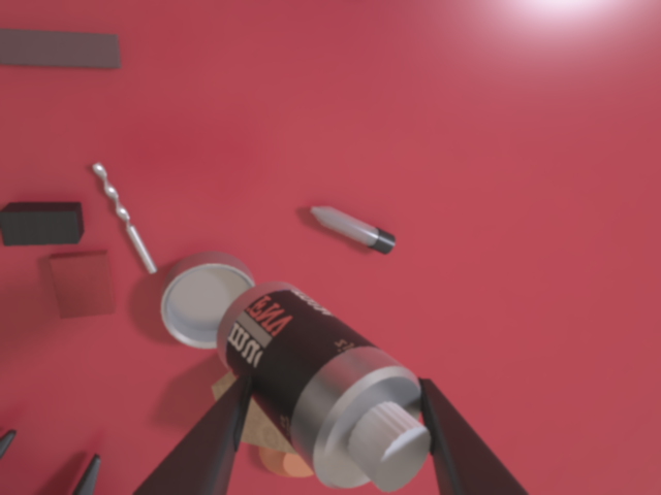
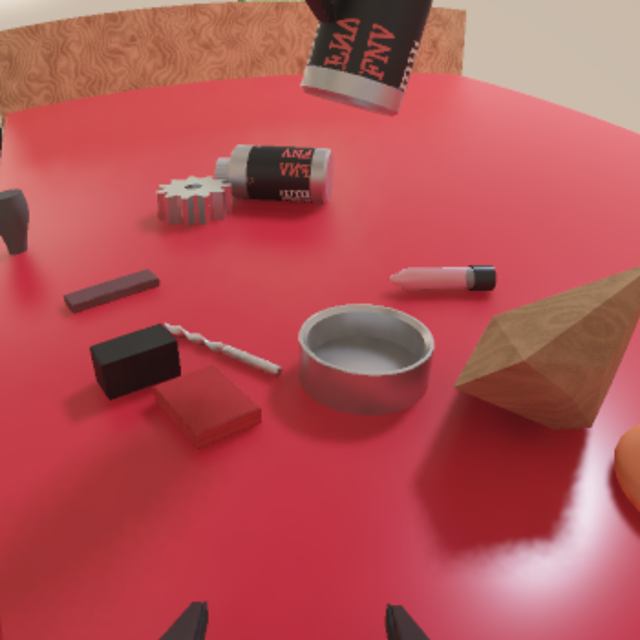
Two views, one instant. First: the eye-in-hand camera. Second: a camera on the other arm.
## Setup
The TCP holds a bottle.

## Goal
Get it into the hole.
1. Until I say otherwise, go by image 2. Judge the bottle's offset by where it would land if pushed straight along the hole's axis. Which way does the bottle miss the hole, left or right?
left

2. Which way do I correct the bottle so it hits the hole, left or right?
right

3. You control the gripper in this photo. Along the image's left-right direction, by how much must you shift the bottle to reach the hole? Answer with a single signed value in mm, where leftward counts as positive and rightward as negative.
-12 mm

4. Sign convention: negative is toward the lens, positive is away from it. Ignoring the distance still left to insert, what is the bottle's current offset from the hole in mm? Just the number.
38

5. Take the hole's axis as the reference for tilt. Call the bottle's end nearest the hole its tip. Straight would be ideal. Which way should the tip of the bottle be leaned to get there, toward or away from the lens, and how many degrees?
Away from the lens, 12.9°

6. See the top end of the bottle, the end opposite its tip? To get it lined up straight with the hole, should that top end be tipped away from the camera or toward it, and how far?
Toward the camera, 12.9 degrees.

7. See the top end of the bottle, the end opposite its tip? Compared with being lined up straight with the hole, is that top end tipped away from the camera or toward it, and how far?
Away from the camera, 12.9 degrees.

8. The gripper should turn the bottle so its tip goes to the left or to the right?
So the tip goes to the right.
